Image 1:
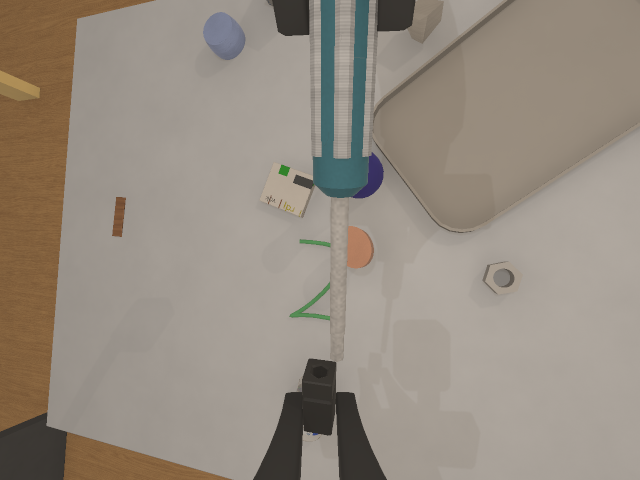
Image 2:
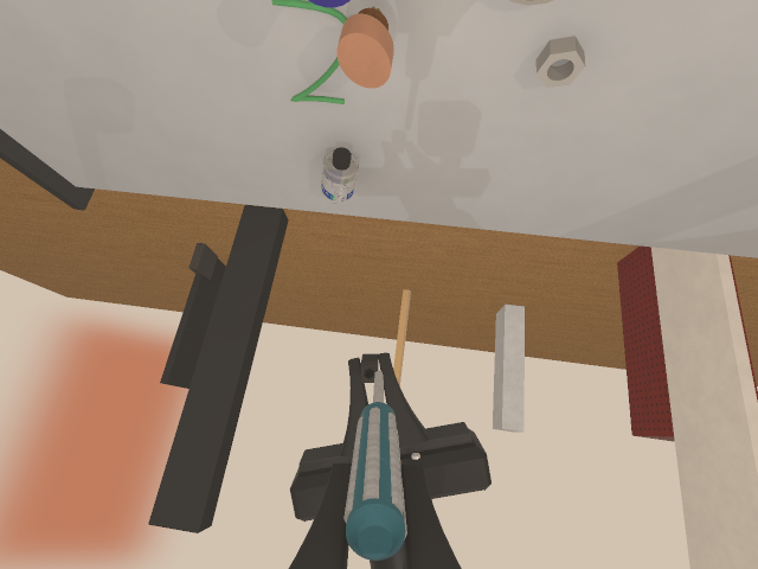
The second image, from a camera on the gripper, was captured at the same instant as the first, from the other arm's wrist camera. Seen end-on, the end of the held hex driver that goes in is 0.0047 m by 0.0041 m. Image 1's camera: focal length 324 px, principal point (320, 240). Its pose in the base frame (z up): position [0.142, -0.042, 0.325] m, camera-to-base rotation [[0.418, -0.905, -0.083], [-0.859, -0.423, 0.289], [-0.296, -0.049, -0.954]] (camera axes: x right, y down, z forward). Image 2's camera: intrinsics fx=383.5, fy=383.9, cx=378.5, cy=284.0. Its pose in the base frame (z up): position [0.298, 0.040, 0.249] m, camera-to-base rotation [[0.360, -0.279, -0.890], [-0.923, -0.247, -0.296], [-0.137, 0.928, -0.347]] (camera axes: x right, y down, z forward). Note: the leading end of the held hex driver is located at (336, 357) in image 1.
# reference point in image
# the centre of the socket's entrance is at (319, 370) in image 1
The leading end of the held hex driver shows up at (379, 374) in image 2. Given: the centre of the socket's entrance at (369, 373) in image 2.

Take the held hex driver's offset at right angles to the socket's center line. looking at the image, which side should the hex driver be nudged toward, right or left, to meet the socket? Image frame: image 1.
left
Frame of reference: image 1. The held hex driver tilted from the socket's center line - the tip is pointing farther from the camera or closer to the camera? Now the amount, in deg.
0°
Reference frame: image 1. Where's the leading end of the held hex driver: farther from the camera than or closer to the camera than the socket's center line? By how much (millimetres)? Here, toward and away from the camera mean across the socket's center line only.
Farther, 0.5 mm
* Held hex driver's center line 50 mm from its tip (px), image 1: (339, 207)
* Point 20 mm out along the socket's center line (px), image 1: (319, 319)
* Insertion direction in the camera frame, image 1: [0.01, 0.92, 0.39]
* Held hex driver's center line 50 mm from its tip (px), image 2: (378, 412)
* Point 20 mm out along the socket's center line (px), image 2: (367, 386)
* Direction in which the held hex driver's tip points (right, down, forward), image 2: [0.01, -0.07, 1.00]
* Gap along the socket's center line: 5.1 mm
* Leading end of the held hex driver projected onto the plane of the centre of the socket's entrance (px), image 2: (379, 371)
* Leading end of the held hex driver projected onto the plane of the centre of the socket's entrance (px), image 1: (336, 369)
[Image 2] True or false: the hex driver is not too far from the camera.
True
